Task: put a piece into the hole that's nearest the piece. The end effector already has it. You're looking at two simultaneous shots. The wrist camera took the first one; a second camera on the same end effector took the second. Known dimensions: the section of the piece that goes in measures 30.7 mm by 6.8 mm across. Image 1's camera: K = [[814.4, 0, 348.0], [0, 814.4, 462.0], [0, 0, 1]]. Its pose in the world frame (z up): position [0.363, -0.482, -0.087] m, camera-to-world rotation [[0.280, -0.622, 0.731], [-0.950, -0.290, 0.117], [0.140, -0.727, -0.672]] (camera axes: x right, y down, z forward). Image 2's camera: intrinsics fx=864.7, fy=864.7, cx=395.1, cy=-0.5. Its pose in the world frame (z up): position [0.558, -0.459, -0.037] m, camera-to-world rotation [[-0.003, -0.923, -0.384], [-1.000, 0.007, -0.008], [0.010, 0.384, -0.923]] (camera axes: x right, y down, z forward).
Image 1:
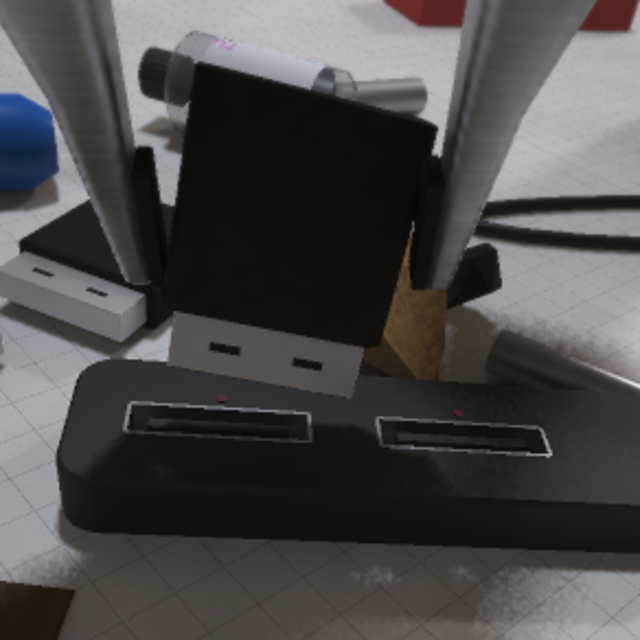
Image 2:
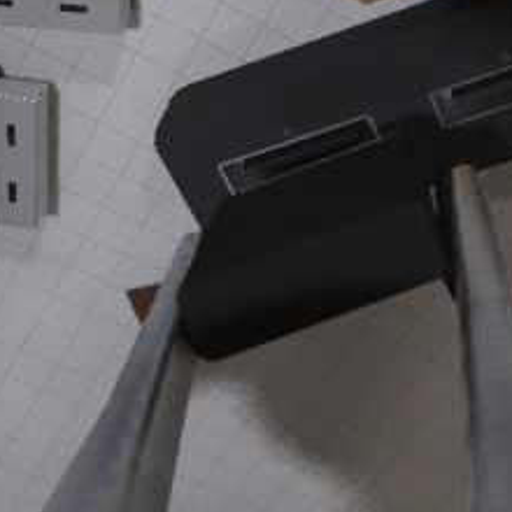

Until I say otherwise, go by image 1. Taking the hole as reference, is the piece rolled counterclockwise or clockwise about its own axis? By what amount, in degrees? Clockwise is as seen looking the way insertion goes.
Clockwise, 1°

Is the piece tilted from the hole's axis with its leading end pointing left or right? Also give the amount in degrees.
Left, 7°

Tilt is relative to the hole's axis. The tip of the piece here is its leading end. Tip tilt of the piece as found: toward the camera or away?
As found, the tip is tilted 15° toward the camera.

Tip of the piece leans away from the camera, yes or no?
No

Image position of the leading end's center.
(260, 375)

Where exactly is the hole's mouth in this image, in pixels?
(220, 422)

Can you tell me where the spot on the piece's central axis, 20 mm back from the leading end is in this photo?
(284, 258)

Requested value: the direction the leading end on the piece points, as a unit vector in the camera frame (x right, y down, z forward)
[-0.24, 0.86, 0.45]

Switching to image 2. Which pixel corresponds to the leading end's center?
(326, 176)

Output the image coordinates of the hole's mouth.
(300, 156)

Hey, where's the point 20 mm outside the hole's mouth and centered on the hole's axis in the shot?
(290, 220)

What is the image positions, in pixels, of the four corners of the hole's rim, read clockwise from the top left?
(220, 166), (367, 117), (381, 146), (236, 194)

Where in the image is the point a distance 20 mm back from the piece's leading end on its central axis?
(321, 216)

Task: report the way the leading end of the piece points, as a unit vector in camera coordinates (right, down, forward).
[-0.03, -0.11, 0.99]

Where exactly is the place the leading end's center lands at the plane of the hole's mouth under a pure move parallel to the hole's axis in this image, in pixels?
(330, 145)

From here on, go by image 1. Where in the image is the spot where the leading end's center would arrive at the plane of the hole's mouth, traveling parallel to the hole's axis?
(256, 423)
